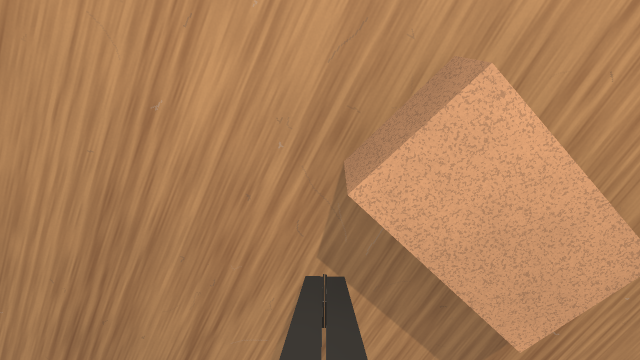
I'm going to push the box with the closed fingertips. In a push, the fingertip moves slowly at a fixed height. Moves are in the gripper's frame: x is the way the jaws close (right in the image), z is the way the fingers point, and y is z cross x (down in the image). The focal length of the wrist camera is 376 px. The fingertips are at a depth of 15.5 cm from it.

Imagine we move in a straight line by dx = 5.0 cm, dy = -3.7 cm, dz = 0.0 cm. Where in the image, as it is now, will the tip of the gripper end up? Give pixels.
(458, 208)

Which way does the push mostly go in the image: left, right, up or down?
right

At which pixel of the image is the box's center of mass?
(488, 208)

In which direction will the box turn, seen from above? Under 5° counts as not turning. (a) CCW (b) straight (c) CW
b
